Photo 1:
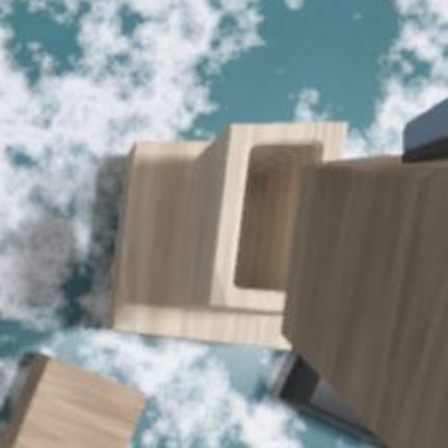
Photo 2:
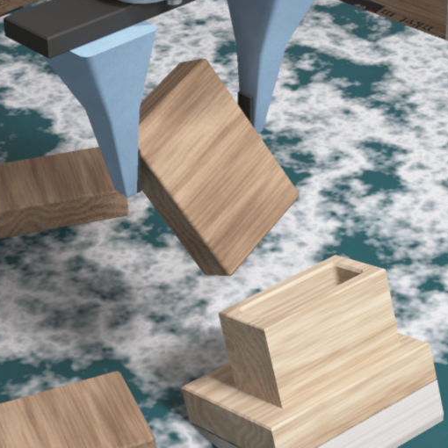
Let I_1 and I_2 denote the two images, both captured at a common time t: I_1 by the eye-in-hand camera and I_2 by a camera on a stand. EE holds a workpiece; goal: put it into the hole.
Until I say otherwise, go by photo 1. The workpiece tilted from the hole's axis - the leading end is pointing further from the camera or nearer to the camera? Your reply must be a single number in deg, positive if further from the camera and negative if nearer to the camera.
14
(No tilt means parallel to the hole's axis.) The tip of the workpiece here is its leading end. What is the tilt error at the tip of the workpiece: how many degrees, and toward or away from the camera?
14° away from the camera
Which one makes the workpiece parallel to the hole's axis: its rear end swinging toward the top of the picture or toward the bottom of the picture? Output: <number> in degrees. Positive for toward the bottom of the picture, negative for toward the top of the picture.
-16
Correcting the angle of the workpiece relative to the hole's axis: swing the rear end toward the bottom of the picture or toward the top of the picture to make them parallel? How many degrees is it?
16 degrees up
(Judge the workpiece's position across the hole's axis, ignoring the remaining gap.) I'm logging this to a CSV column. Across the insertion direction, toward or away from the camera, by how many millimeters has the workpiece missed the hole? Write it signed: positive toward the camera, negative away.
5.5
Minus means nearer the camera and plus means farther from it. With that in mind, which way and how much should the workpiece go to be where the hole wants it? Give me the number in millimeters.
+5.5 mm
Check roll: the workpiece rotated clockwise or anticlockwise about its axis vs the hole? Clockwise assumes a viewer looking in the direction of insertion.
anticlockwise
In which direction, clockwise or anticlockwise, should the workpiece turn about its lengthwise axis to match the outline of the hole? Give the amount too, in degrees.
7 degrees clockwise
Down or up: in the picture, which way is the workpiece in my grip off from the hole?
down
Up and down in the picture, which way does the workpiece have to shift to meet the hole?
Up
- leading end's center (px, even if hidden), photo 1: x=331, y=253
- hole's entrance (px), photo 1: x=275, y=216
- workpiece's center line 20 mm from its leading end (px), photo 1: x=385, y=277
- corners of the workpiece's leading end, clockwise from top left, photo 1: x=307, y=167, x=387, y=158, x=354, y=333, x=283, y=332
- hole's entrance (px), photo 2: x=301, y=290
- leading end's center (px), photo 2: x=253, y=235
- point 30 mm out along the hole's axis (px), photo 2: x=282, y=203
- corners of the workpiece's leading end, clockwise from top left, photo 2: x=274, y=198, x=298, y=197, x=231, y=276, x=208, y=275
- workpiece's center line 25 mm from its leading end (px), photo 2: x=210, y=175
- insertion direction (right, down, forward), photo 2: [0.22, 0.92, 0.31]
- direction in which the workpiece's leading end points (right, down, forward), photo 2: [0.55, 0.75, 0.37]
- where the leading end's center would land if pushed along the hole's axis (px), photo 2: x=269, y=306
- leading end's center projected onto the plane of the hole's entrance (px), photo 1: x=269, y=266
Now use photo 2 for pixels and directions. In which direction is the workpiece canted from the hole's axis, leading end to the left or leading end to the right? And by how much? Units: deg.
20 degrees right
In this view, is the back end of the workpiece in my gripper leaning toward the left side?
Yes
